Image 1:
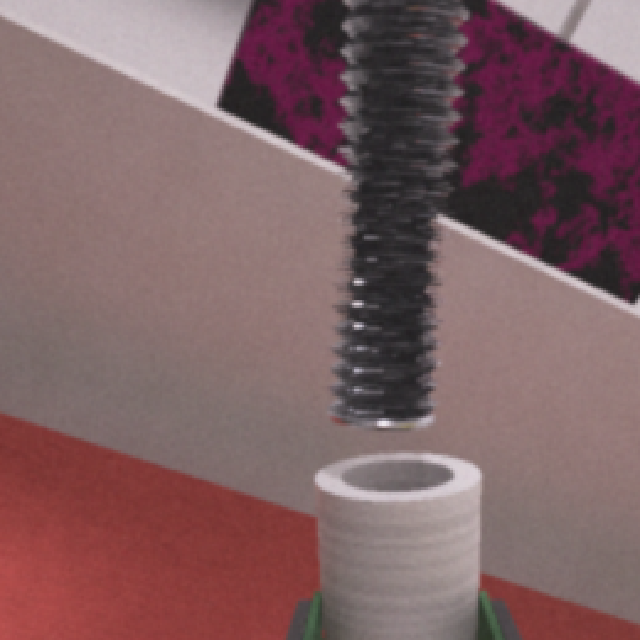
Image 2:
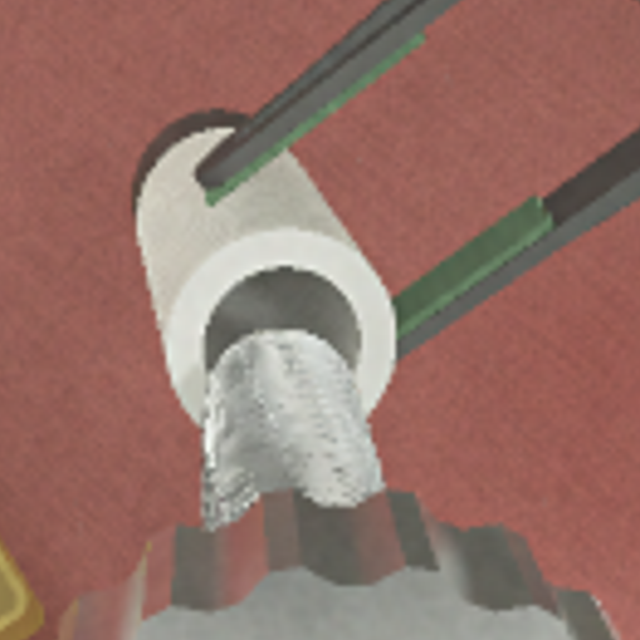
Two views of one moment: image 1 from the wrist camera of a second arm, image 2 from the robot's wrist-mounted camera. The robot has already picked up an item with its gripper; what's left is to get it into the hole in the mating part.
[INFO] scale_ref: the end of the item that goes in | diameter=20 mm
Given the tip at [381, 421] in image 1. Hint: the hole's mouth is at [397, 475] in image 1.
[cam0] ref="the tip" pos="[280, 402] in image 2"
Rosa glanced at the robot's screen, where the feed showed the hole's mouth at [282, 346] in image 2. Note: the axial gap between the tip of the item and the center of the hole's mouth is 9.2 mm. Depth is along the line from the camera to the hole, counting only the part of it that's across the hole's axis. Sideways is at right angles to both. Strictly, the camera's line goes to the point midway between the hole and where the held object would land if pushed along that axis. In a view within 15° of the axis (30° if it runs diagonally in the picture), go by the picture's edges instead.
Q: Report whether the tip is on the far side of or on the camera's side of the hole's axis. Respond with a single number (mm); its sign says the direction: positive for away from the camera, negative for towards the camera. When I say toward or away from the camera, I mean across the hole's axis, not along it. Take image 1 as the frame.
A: 3.8
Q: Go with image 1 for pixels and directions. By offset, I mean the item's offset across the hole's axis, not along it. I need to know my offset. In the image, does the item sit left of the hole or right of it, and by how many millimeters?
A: Left of it, 2.8 mm
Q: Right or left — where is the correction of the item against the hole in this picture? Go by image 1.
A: Right
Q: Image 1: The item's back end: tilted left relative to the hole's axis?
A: No
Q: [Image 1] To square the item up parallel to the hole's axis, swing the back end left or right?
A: Left
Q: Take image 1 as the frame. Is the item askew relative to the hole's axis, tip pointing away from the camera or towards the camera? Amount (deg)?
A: Towards, 2.9°
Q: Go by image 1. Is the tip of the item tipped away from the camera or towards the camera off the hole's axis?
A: Towards
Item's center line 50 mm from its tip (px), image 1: [400, 109]
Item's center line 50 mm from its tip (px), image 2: [297, 539]
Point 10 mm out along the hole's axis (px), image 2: [292, 368]
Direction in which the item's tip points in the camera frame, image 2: [0.00, -0.41, 0.91]
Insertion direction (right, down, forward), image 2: [-0.09, -0.44, 0.90]
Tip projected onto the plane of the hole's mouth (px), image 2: [272, 380]
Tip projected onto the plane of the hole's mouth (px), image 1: [382, 469]
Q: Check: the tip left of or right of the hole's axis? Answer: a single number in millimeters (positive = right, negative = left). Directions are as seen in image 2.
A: -2.9
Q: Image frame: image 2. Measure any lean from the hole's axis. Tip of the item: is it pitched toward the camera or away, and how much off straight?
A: Away, 3.8°
